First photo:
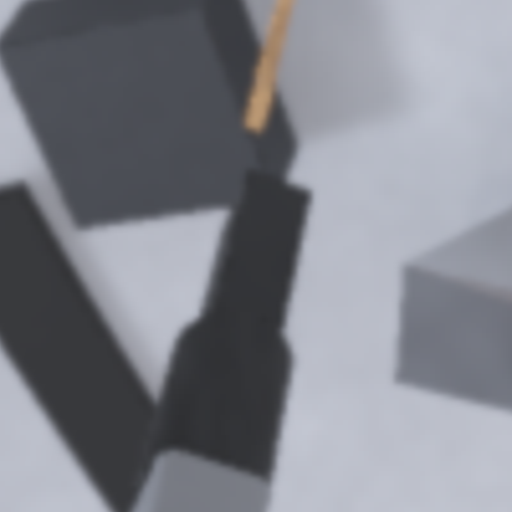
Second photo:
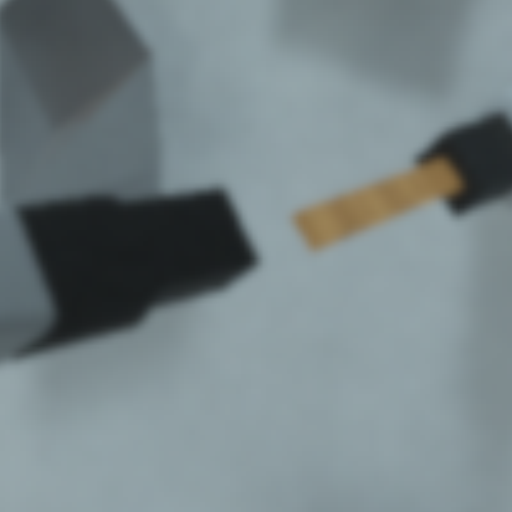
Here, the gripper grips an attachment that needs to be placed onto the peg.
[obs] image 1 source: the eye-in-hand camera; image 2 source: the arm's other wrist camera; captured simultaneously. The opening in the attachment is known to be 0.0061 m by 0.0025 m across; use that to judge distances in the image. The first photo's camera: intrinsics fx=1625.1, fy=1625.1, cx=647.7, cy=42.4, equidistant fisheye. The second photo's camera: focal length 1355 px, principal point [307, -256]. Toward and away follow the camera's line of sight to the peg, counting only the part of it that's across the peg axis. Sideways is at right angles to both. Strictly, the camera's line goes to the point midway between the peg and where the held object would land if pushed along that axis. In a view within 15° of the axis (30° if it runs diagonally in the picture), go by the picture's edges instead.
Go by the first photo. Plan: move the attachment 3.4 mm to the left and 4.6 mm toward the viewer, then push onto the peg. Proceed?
Not yet. Tilt the attachment's rear end 5° toward the viewer, pivoting on its leading end. Turn it 6° anticlockwise, as seen from its rear end. Then make that move, and push it straight on.
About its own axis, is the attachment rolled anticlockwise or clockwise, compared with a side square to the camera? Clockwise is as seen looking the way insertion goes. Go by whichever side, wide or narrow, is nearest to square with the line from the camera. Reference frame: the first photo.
clockwise
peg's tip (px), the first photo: [258, 109]
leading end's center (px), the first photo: [266, 210]
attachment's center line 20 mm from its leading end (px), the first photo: [237, 337]
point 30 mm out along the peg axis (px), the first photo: [221, 274]
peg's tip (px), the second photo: [305, 231]
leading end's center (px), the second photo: [223, 238]
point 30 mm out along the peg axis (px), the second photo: [184, 279]
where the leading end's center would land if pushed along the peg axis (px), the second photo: [271, 220]
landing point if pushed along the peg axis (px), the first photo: [279, 146]
